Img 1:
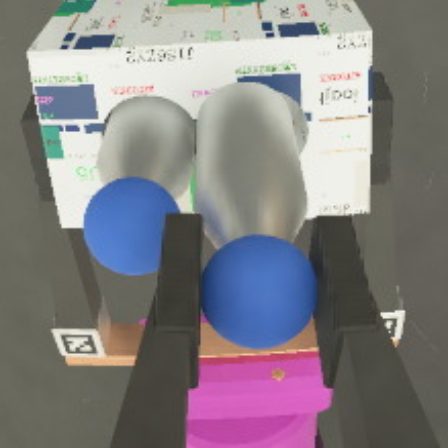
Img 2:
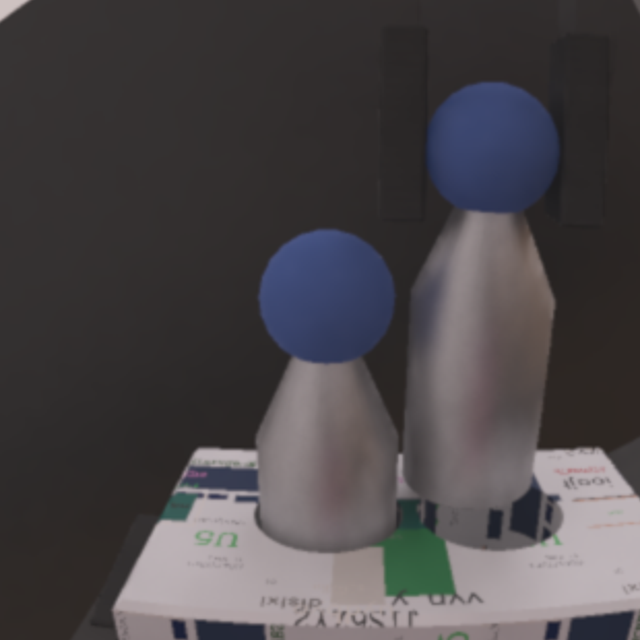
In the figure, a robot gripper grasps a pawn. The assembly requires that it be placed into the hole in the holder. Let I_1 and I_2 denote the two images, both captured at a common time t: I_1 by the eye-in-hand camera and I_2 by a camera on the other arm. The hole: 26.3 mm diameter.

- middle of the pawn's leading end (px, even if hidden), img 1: [244, 121]
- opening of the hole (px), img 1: [259, 133]
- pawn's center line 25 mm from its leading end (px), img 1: [249, 181]
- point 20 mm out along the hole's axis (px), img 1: [263, 173]
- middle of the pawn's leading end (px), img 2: [466, 474]
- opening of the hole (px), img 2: [490, 511]
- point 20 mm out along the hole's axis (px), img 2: [499, 409]
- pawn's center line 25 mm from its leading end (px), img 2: [478, 349]
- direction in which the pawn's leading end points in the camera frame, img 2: [-0.03, 0.97, 0.25]
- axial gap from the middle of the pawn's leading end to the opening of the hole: 4.4 mm
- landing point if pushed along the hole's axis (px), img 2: [465, 495]
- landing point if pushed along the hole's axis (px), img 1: [243, 113]
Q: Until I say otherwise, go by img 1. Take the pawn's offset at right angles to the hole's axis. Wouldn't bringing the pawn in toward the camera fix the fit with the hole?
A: No
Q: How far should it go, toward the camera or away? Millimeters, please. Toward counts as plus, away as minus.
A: -6.3 mm
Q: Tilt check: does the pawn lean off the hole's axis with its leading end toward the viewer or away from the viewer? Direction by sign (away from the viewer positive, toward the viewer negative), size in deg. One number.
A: -5
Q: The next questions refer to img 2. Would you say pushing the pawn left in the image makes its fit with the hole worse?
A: Yes
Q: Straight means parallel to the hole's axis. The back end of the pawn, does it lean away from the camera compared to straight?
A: No
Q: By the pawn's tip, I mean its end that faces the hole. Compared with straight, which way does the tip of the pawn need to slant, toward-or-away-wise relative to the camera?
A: Toward the camera
